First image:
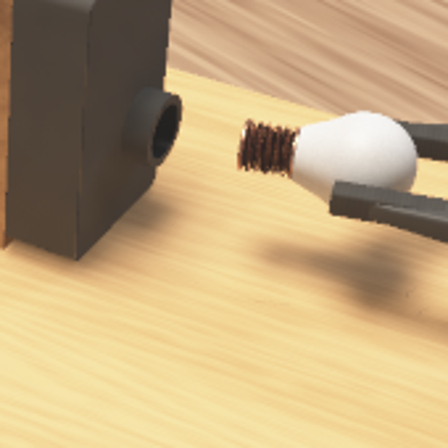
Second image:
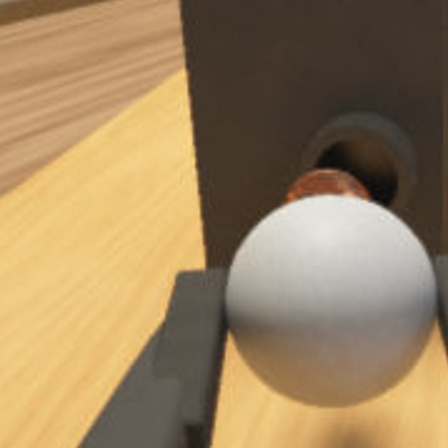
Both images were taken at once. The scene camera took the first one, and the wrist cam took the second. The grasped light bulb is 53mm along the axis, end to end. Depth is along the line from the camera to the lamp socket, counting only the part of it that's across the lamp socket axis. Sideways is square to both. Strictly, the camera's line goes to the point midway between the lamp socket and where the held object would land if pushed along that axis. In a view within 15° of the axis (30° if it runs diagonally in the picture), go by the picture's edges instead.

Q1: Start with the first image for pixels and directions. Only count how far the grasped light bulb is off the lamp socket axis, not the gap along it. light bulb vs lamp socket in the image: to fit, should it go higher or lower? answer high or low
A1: low
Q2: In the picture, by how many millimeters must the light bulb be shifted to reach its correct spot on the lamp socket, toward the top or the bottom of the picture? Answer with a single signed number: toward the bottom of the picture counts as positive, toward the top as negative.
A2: +3.1 mm
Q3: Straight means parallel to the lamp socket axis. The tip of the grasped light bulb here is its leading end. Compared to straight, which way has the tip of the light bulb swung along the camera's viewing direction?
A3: Toward the camera
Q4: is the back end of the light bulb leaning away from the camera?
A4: yes
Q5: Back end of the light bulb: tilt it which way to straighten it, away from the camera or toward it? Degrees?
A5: Toward the camera, 11.8°
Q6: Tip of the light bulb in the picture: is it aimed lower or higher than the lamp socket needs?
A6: lower
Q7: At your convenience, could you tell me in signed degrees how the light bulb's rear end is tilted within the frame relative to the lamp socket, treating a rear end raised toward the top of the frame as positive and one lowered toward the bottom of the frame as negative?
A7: +7.5°
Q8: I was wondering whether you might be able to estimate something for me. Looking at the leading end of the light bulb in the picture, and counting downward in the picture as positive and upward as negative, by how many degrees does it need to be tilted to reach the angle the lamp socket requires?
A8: -7.5°
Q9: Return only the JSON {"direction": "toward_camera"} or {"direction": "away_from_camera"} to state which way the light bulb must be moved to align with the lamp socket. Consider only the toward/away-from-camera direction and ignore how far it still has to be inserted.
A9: {"direction": "away_from_camera"}
